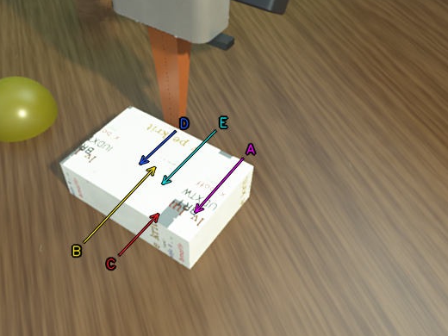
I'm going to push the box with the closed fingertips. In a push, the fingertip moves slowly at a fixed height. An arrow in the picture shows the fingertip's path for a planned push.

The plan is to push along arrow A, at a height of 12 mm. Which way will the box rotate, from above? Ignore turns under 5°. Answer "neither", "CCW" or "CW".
CW
